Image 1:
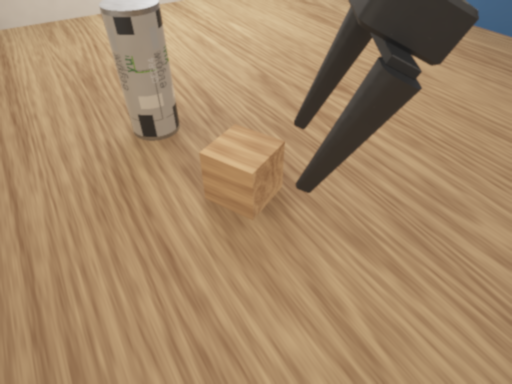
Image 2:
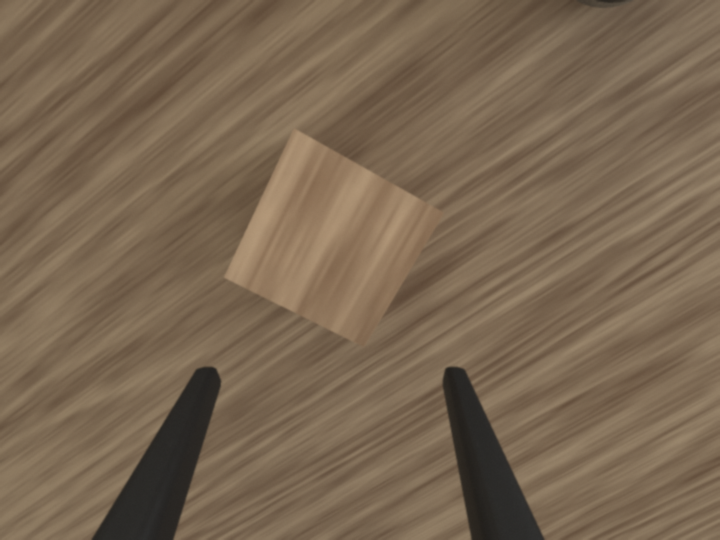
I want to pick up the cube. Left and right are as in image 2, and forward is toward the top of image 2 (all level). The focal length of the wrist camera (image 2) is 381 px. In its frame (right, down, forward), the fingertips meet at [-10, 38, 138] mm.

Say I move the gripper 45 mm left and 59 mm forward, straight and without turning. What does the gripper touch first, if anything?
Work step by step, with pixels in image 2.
Path of the gripper's tip: [331, 375] to [188, 210]
Height above the table: 48 mm to 48 mm
After 34 mm, a finger hits the cube at [390, 297].
Answer: The cube

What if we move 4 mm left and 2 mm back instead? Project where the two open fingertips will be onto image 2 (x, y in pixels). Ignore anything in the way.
[209, 380] and [432, 380]

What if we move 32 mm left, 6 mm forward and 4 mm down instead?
[133, 355] and [354, 355]

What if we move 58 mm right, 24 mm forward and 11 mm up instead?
[382, 325] and [637, 325]

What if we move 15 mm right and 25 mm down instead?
[276, 344] and [467, 344]

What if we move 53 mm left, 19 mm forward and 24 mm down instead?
[105, 303] and [304, 303]

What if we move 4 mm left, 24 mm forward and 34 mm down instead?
[231, 283] and [419, 283]

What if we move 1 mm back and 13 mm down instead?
[230, 360] and [436, 360]
